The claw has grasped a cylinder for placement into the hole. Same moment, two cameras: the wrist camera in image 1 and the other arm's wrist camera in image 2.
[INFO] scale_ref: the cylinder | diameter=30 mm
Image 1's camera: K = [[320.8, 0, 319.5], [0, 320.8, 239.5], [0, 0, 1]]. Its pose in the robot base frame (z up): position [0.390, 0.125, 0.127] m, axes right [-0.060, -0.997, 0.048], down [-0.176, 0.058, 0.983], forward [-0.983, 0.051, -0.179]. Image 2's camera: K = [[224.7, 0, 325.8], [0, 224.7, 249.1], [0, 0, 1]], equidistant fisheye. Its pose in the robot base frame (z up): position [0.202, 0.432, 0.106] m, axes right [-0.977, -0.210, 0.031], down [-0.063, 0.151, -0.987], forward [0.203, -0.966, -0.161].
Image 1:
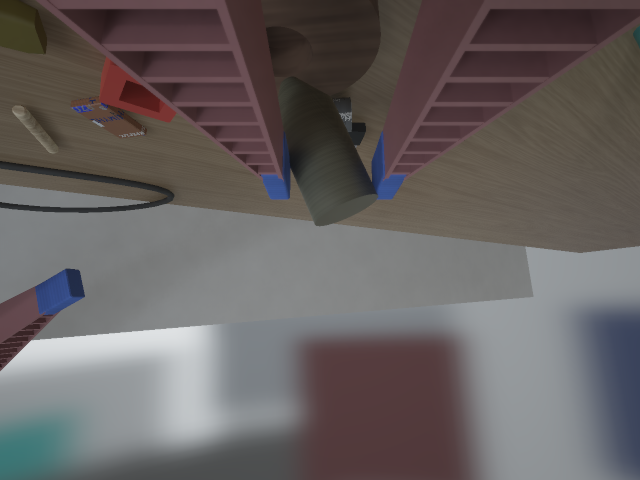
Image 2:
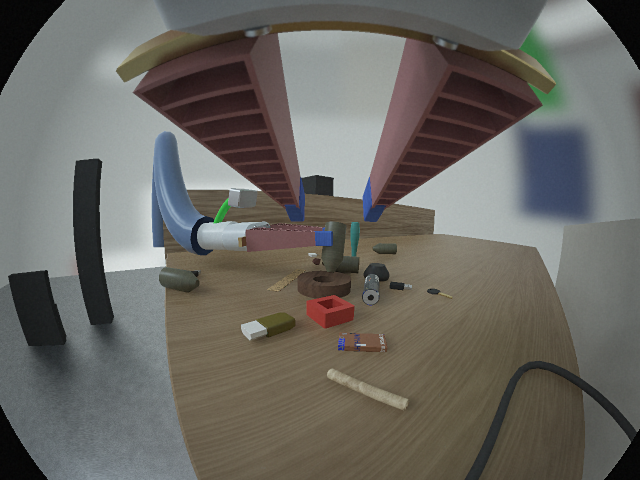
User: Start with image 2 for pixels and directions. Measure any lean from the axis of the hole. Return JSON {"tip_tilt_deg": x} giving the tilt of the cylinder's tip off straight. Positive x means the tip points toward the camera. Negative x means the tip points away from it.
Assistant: {"tip_tilt_deg": 19}
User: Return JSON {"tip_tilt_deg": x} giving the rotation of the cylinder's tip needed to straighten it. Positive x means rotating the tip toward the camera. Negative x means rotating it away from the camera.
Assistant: {"tip_tilt_deg": -19}
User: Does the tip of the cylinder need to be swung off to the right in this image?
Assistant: Yes.
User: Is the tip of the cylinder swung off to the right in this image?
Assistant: No.
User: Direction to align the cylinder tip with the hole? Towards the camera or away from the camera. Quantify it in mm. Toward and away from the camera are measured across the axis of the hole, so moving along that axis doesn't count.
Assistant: Towards, 1.4 mm
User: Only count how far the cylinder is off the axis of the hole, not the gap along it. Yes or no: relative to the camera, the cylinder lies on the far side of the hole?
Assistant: Yes
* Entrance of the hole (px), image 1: [279, 54]
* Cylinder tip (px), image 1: [289, 84]
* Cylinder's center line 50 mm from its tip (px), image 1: [331, 177]
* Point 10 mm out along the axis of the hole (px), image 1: [279, 74]
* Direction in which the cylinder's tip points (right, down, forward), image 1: [-0.39, -0.91, 0.17]
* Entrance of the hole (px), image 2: [324, 279]
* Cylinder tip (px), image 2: [330, 272]
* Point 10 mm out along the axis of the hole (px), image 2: [324, 272]
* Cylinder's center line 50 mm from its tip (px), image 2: [334, 236]
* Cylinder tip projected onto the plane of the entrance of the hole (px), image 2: [330, 279]
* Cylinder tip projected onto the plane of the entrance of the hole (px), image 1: [288, 65]
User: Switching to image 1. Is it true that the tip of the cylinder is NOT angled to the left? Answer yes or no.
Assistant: no
